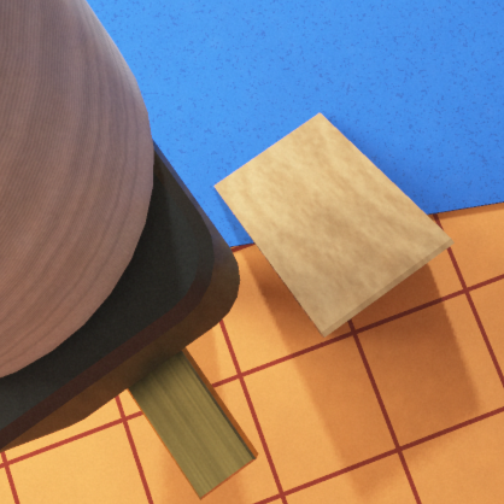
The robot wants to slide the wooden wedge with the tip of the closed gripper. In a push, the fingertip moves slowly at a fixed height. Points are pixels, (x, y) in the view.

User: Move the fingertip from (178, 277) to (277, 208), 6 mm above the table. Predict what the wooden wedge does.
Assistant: It slides, and turns clockwise by about 20° (seen from above).
